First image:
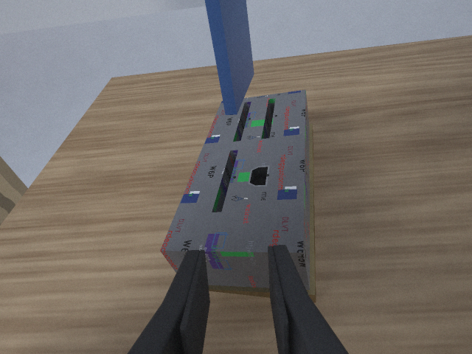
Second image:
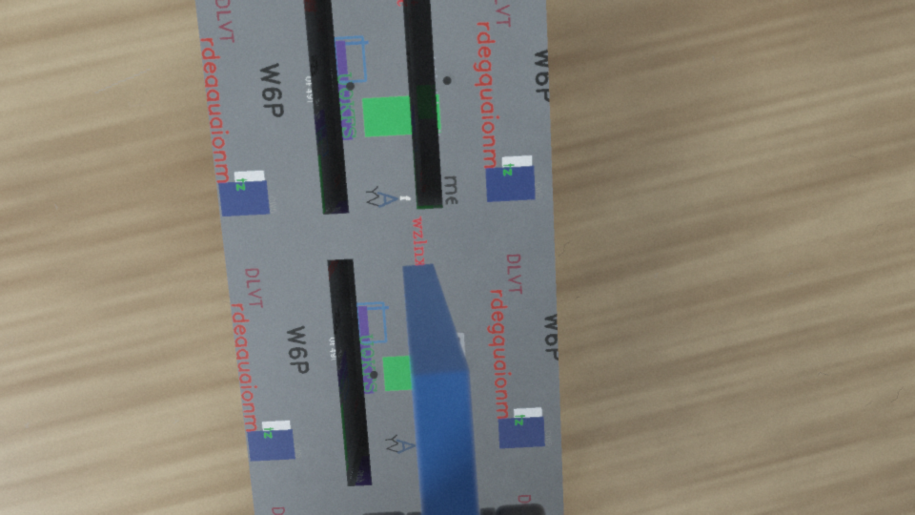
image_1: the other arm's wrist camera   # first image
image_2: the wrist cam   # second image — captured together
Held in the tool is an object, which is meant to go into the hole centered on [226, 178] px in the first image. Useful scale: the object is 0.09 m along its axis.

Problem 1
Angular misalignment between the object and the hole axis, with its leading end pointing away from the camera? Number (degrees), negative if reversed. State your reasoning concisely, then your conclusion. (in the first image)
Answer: Leading end at (241, 92)
30 mm back along its center line: (234, 35)
If it were straight, that would be at (228, 38)
The difference has a component of 1.5 px away from the camera
At about 0.61 px/mm, that's 1.5 / 0.61 = 2.5 mm
Its back end leans asin(2.5 / 30) = 5° that way, so its leading end points towards the camera
Final answer: -5
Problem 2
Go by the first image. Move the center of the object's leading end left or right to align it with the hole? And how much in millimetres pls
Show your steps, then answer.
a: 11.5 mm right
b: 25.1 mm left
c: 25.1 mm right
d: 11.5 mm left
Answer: Leading end at (241, 92), hole at (226, 178)
Gap along the axis ≈ 56.0 mm
Pushed straight in, it lands at (260, 165)
Its miss has a component of 36.4 px right
Scale that way ≈ 1.45 px/mm
Offset = 36.4 / 1.45 = 25.1 mm
Final answer: b
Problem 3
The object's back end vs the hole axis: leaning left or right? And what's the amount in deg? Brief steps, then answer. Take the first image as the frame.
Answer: Leading end at (241, 92)
30 mm back along its center line: (234, 35)
If it were straight, that would be at (228, 38)
The difference has a component of 6.8 px right
At about 1.96 px/mm, that's 6.8 / 1.96 = 3.5 mm
Its back end leans asin(3.5 / 30) = 7° that way, so its leading end points left
Final answer: Right, 7 deg
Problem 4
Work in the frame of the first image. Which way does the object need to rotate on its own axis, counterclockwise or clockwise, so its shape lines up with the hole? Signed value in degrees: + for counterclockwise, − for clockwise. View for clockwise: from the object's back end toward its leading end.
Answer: -1
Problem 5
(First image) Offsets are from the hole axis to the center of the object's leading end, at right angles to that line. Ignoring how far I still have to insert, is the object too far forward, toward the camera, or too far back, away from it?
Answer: It's too far back.
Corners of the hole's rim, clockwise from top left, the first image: (230, 150), (238, 149), (221, 212), (211, 212)
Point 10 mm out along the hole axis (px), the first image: (222, 167)
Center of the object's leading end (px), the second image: (429, 417)
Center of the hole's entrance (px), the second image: (350, 375)
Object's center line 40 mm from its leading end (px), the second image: (438, 487)
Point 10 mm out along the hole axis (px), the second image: (345, 390)
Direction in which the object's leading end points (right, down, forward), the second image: [-0.07, -0.12, 0.99]
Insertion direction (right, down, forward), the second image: [0.00, -0.24, 0.97]
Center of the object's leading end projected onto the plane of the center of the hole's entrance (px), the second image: (437, 329)
